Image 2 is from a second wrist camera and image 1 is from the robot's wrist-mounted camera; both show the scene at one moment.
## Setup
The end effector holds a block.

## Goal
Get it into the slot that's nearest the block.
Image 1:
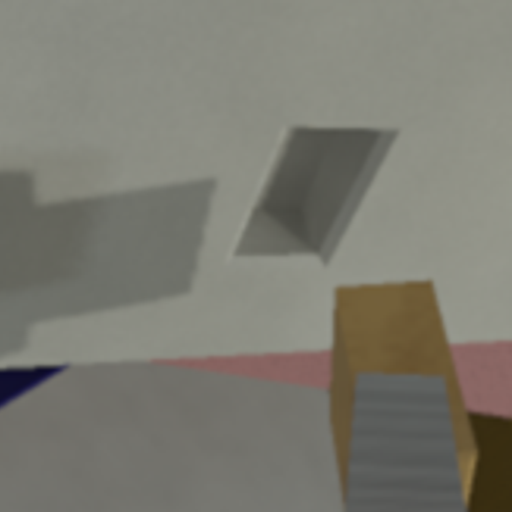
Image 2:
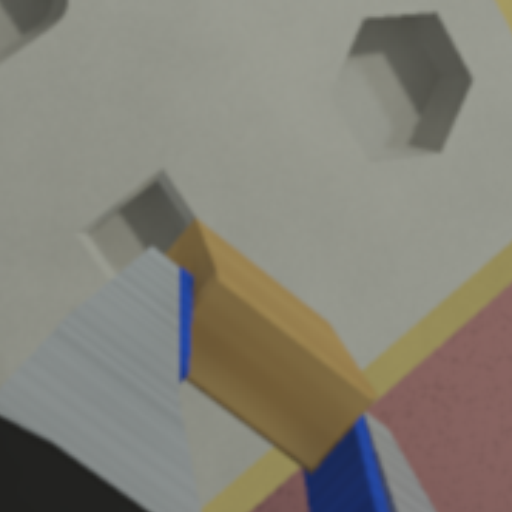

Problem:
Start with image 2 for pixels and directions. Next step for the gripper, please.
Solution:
Swing the block's tail end 15° right, pivoting on its leading end. Twist it 17° clockwise, as seen from its tail end. Move the block 1 mm left and 2 mm down in the image. Then push it straight in.
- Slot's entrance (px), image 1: (306, 203)
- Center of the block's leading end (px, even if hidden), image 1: (376, 347)
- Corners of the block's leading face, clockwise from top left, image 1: (339, 286), (425, 280), (410, 402), (333, 408)
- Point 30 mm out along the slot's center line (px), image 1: (377, 391)
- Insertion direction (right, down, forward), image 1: [-0.27, -0.84, 0.47]
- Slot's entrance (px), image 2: (169, 271)
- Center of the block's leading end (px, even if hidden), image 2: (235, 302)
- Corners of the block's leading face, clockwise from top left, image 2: (196, 223), (321, 322), (273, 379), (146, 282)
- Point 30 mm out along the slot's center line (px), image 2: (246, 327)
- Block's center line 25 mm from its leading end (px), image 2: (263, 370)
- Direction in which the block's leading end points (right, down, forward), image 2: [-0.11, -0.15, 0.98]
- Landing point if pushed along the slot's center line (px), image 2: (174, 260)
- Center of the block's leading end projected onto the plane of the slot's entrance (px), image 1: (319, 199)
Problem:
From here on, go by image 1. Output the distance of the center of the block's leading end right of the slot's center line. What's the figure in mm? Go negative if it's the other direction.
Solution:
2
